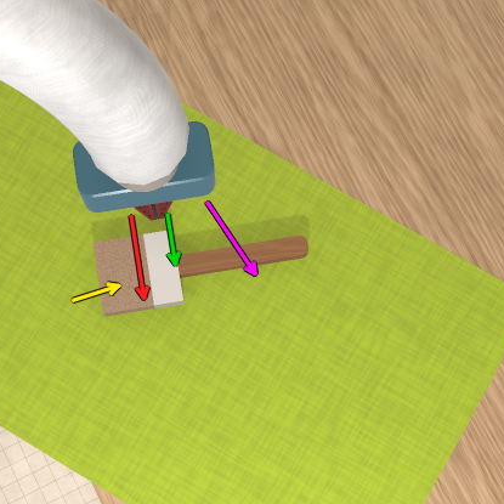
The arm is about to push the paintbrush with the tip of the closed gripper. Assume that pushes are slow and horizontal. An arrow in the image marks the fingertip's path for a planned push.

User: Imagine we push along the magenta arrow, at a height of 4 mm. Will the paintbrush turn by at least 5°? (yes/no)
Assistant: yes
